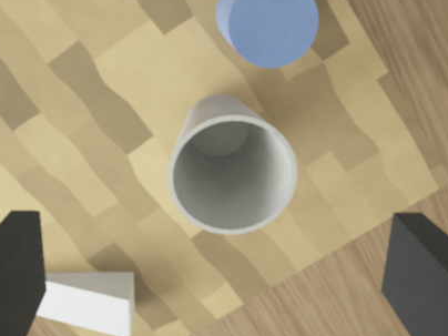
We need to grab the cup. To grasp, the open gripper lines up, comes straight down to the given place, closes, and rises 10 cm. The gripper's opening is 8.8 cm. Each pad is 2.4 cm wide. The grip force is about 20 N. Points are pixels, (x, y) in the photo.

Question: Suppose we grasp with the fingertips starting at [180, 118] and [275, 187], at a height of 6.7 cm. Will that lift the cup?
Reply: Yes.
